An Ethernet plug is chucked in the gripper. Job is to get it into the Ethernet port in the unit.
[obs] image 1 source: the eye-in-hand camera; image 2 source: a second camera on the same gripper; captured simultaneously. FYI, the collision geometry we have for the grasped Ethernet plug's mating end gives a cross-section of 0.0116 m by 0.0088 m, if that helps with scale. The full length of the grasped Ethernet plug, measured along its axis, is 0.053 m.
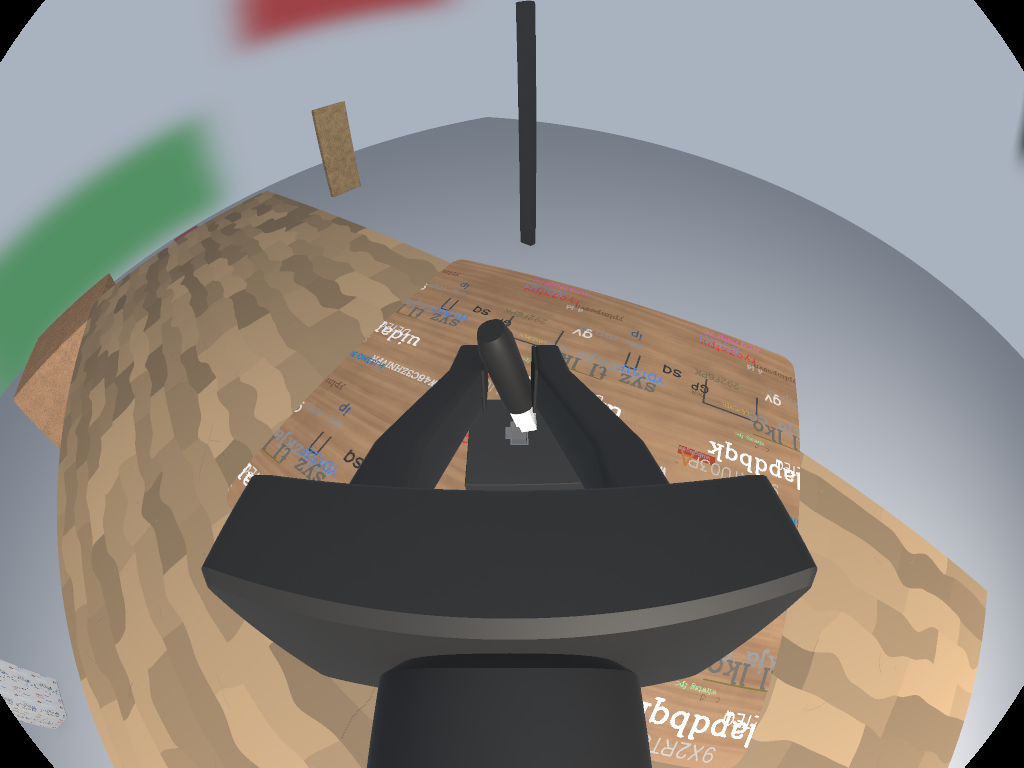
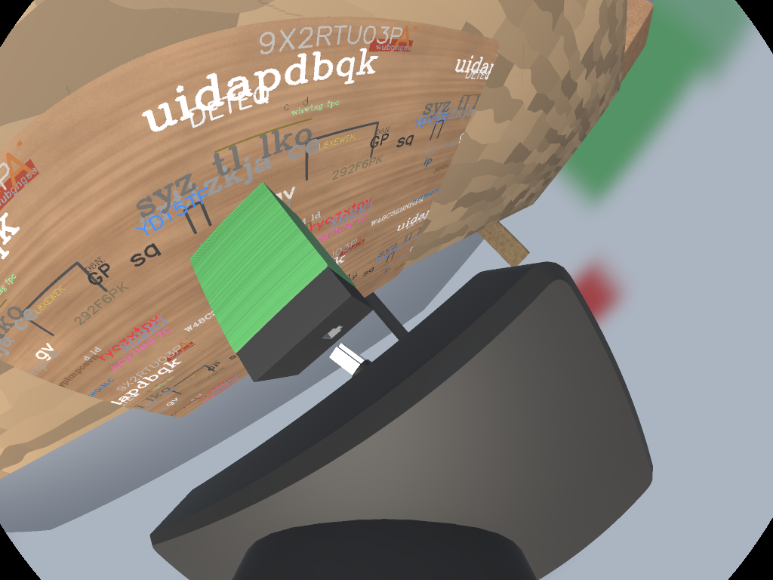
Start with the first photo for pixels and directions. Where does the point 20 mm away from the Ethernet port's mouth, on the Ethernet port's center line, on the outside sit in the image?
[518, 405]
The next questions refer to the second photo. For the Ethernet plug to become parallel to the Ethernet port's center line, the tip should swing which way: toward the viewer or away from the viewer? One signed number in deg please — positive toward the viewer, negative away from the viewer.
4
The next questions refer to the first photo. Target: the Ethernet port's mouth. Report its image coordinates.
[519, 432]
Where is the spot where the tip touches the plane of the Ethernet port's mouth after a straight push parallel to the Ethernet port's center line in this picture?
[528, 431]
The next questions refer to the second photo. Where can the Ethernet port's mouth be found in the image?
[332, 333]
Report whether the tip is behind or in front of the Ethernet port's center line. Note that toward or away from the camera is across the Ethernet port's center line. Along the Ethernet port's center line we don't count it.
Behind
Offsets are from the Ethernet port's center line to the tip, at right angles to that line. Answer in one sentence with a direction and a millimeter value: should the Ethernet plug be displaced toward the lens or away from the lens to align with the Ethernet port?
It should be displaced 1.9 mm toward the lens.
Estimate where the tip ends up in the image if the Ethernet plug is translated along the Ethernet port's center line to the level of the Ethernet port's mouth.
[326, 339]
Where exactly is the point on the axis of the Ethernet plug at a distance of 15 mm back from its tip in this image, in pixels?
[359, 368]
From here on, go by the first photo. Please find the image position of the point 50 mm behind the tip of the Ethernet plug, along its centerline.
[493, 337]
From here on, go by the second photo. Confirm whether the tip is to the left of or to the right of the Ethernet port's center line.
Left
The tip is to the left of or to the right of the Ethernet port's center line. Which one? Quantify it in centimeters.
Left, 0.40 cm
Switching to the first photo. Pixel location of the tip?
[528, 420]
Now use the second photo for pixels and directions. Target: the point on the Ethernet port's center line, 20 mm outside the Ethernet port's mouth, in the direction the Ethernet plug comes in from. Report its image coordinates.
[356, 364]
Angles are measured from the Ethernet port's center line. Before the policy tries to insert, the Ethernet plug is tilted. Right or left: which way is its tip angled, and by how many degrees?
Left, 15 degrees
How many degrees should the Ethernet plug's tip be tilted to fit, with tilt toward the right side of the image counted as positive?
15°
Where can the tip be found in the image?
[336, 351]
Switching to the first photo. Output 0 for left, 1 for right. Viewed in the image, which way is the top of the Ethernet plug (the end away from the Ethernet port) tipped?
0
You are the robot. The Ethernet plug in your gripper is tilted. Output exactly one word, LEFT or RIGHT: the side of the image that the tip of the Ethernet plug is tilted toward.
RIGHT
